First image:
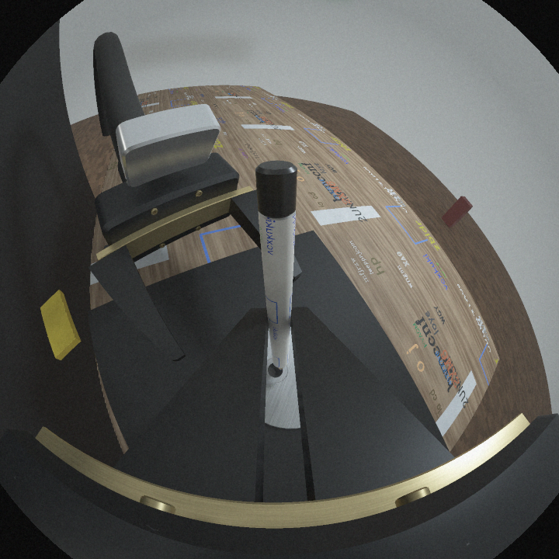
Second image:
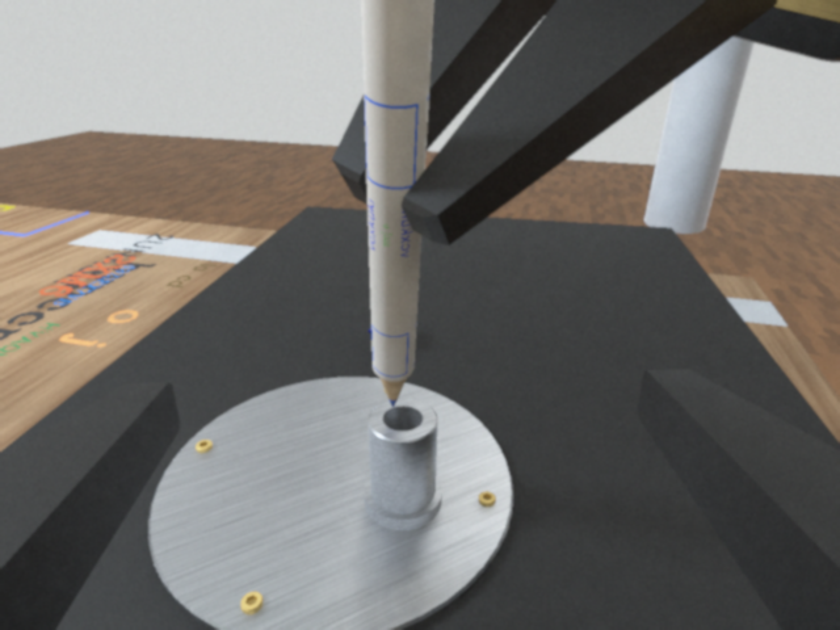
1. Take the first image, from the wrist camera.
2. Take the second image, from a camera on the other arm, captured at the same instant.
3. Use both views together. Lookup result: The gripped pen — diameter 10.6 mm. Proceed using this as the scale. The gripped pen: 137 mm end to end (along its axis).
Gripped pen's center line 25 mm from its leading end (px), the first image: (280,356)
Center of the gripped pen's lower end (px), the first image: (280,369)
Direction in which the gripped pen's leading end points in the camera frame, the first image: [0.00, 0.67, 0.74]
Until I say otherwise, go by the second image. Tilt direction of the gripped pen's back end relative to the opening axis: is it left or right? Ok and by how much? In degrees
1° right
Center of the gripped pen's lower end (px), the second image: (393,405)
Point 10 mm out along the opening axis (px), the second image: (402,388)
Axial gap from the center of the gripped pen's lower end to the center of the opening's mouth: 3 mm
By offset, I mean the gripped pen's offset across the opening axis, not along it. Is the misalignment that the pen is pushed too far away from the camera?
Yes
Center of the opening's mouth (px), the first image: (275,370)
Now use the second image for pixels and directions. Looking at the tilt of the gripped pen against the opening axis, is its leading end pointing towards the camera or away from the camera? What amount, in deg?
19° away
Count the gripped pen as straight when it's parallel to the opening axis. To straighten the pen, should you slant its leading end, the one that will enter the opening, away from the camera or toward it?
toward
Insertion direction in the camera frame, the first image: [-0.24, 0.48, 0.85]
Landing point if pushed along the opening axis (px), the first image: (279,369)
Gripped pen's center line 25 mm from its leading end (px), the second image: (393,346)
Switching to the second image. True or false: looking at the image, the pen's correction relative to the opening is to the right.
True
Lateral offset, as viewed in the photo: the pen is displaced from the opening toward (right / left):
Left
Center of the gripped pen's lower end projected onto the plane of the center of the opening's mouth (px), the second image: (393,413)
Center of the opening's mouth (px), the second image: (402,418)
